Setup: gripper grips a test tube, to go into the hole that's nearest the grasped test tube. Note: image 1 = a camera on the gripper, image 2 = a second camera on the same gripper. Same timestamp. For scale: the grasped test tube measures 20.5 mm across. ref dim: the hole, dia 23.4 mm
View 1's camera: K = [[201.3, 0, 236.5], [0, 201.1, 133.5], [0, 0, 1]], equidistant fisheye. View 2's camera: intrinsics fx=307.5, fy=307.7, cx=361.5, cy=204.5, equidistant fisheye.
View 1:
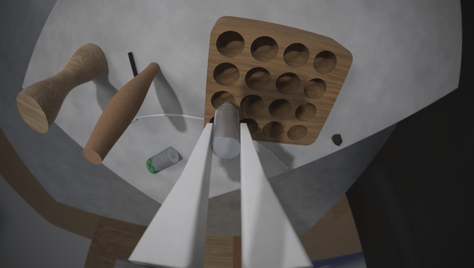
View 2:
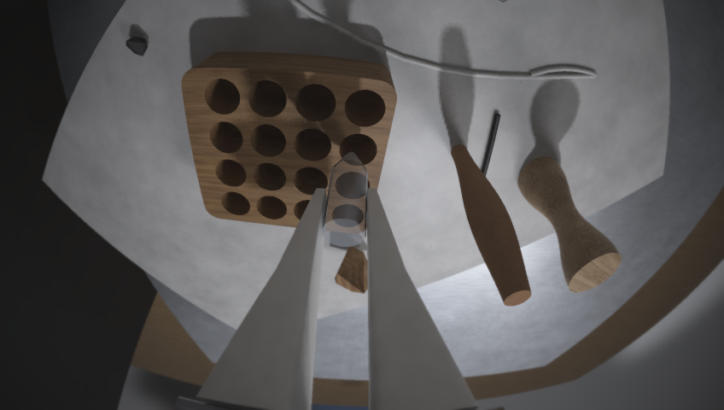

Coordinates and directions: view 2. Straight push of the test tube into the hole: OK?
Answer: Not yet. Tilt the test tube's back end 4° toward the viewer, pivoting on its tip. Move the test tube 4.0 mm to the right. Then slide it straight in.
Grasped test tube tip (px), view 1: (227, 104)
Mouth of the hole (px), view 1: (223, 101)
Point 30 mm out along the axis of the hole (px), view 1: (221, 120)
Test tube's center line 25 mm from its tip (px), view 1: (226, 119)
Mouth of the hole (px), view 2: (358, 150)
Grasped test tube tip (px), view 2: (351, 155)
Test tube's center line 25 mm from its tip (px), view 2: (348, 182)
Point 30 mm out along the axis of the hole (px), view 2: (357, 179)
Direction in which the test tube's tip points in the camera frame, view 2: [0.03, -0.71, 0.71]
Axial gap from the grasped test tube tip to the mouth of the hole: 5.2 mm
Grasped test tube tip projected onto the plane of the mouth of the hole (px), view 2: (351, 150)
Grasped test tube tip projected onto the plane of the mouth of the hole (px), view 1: (227, 101)
